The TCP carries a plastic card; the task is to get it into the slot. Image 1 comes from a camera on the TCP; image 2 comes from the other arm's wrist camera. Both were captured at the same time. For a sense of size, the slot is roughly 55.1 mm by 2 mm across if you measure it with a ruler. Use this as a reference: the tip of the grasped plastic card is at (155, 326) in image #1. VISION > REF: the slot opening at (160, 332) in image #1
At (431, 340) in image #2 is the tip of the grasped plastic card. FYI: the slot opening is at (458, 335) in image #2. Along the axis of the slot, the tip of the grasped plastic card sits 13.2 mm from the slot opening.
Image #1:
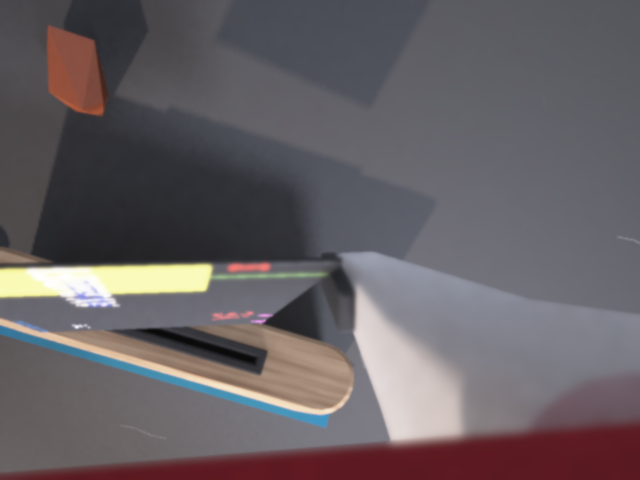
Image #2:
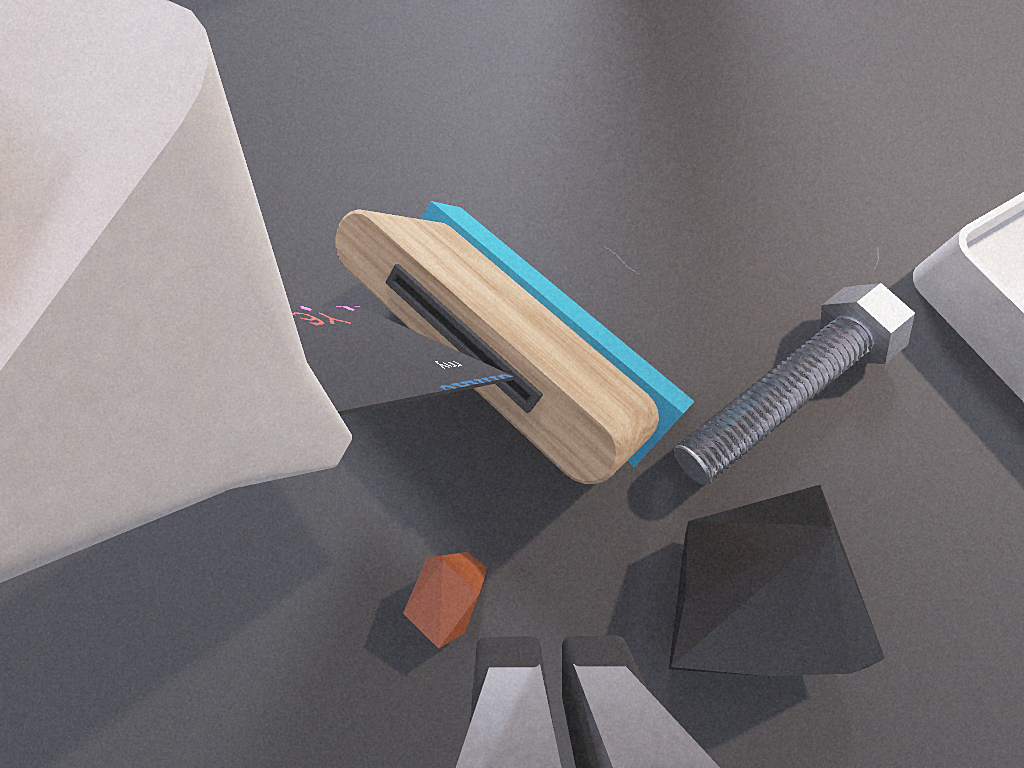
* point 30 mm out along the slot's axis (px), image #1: (147, 319)
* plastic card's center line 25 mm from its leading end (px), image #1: (151, 316)
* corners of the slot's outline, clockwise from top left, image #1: (64, 300), (255, 356), (253, 363), (61, 307)
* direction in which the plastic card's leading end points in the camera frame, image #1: [-0.22, 0.23, 0.95]
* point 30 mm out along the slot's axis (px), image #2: (393, 346)
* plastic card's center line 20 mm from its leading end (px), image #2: (380, 344)
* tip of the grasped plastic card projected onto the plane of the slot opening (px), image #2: (457, 336)
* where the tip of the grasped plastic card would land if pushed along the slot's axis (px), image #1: (161, 331)
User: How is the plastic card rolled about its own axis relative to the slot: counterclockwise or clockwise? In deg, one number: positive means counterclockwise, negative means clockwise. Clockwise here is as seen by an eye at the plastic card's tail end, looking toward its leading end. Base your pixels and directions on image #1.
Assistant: +19
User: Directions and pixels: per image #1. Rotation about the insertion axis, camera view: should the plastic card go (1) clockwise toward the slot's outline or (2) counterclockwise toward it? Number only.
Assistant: 1
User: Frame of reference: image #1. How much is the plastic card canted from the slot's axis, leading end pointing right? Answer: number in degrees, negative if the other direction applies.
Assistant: -4
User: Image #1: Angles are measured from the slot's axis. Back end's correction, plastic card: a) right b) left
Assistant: b
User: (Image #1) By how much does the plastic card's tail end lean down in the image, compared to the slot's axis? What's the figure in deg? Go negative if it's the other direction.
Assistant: +1
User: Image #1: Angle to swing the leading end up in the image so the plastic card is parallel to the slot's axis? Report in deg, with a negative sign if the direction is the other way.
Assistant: -1
